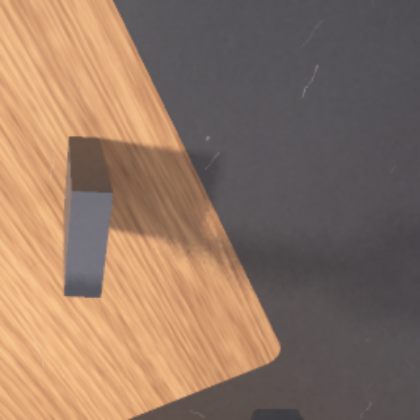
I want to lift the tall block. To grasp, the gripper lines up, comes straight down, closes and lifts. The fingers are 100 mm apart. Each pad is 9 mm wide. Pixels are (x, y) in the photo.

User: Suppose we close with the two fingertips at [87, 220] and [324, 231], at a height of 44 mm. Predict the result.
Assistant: A finger hits the tall block on the way in.
